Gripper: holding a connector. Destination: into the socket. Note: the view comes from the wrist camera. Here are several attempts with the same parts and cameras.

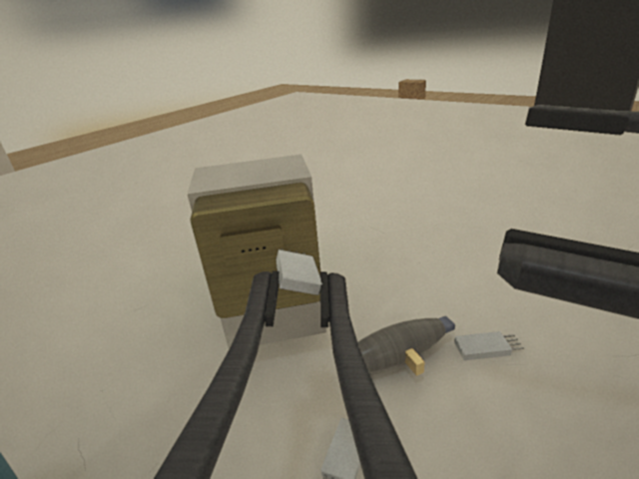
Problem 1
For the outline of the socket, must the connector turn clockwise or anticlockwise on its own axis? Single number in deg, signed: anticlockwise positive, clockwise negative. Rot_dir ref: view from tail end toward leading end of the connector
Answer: +21

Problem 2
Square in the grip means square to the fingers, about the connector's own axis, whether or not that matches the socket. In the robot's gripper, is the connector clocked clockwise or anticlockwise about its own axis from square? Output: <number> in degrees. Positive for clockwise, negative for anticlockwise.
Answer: +14

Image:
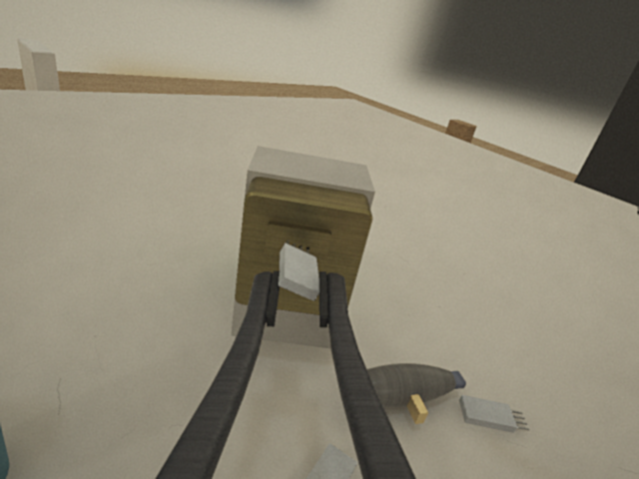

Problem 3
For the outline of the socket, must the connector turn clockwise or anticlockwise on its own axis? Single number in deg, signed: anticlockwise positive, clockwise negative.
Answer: +19

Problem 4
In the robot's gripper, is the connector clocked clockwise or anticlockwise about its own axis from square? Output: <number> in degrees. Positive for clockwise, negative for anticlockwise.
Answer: +28

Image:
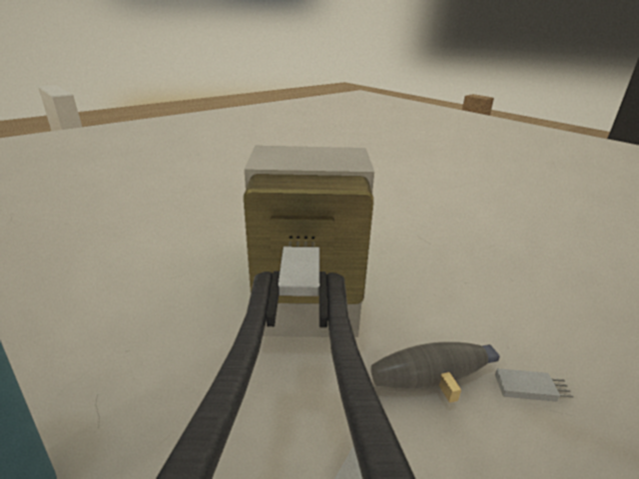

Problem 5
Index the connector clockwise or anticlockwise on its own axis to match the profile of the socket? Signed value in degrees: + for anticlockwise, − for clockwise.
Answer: 0

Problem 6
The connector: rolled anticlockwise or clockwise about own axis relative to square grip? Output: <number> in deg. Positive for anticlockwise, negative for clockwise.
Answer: 0

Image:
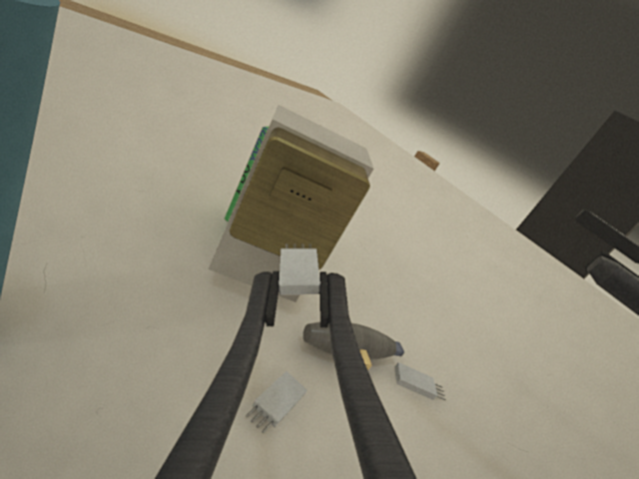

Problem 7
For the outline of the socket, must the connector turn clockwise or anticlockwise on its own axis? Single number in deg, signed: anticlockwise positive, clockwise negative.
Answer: -25

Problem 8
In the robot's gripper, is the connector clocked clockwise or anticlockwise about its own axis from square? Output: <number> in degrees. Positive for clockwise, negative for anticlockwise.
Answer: 0

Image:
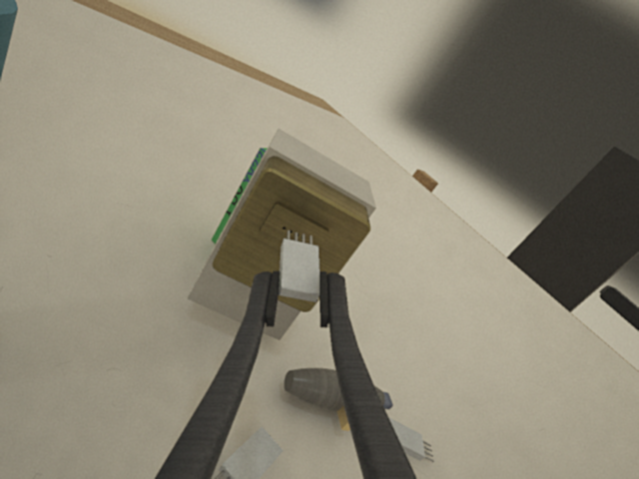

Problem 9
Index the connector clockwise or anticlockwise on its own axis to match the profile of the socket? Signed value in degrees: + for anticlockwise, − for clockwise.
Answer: -13

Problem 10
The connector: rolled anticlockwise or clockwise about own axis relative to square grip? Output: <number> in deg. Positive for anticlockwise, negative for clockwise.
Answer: -17

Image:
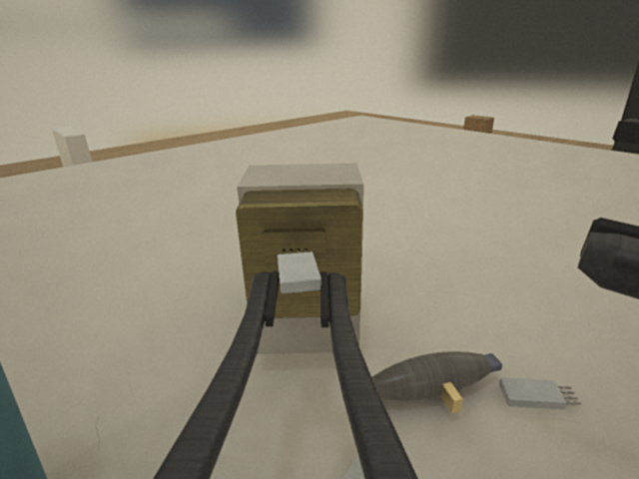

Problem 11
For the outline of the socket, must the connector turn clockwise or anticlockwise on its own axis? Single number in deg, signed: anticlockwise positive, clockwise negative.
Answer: 0

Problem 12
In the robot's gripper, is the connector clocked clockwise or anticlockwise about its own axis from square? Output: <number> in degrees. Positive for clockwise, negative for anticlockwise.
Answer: -3

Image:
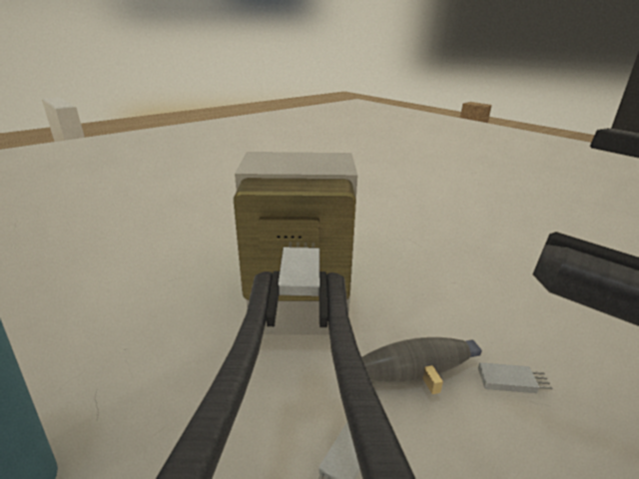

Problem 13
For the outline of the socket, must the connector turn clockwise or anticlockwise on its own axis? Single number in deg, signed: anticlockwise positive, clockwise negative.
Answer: +1

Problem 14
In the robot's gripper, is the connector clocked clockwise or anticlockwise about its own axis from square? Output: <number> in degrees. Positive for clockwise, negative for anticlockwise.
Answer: +1

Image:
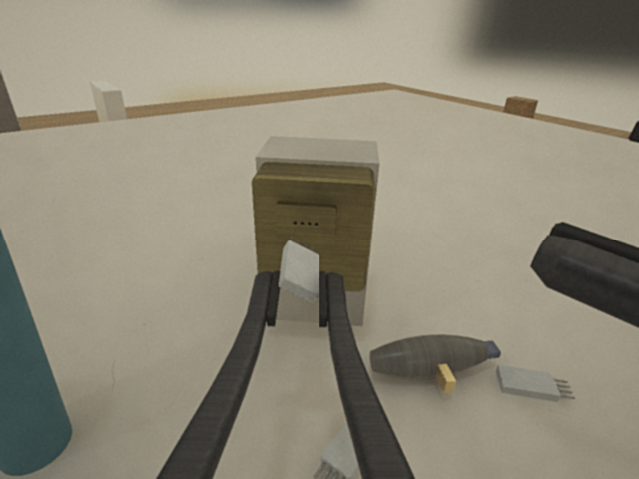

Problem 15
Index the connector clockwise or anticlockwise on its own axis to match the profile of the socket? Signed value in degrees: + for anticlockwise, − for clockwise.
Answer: +29

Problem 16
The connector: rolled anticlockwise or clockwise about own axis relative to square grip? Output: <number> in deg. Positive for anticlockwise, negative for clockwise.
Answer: -29
